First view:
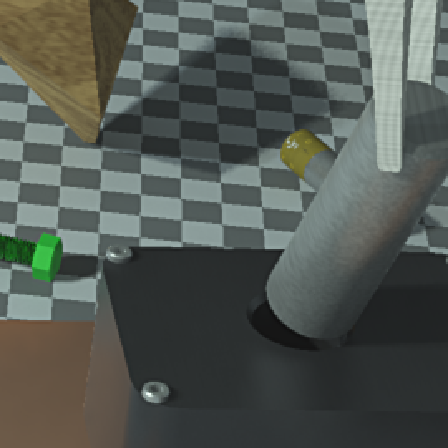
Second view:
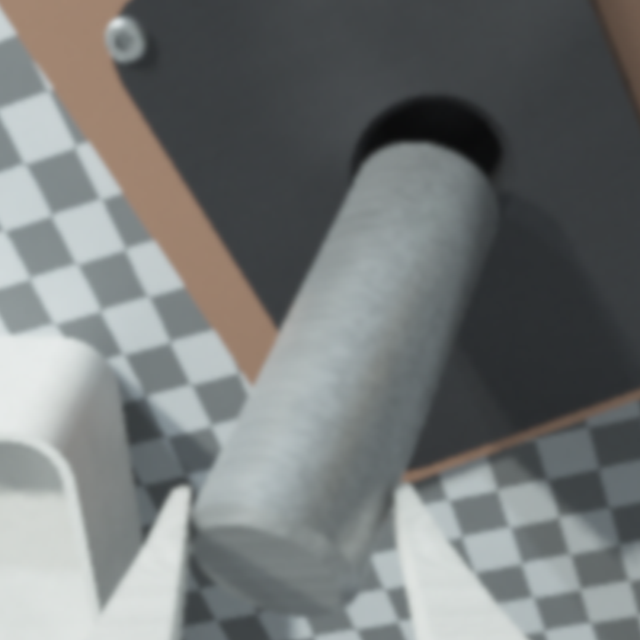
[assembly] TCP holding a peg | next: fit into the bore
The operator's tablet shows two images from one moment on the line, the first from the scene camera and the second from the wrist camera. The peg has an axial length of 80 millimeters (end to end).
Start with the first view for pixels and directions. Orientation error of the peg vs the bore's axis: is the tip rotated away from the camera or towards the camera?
away

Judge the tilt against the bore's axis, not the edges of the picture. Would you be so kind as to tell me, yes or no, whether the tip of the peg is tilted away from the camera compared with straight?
Yes

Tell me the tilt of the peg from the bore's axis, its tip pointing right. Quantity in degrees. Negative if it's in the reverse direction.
-13

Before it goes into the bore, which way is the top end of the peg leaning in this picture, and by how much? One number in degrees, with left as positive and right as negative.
-13°

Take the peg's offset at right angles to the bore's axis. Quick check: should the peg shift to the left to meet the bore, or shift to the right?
It should shift to the left.

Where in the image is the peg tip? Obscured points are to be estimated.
(309, 303)

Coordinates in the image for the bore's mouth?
(300, 319)

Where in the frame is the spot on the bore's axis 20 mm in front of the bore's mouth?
(311, 256)

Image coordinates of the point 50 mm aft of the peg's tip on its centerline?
(378, 189)

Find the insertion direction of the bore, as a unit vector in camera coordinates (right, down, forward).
[-0.07, 0.87, 0.49]

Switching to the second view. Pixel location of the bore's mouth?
(431, 176)

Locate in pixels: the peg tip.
(429, 198)

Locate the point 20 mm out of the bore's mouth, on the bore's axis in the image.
(428, 224)

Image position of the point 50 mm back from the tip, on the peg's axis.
(336, 411)

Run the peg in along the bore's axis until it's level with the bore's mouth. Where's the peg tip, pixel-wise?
(430, 185)

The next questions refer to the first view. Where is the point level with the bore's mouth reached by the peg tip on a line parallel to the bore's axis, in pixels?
(306, 321)

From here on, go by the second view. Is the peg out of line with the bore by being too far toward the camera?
No

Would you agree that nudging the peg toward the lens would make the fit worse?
No
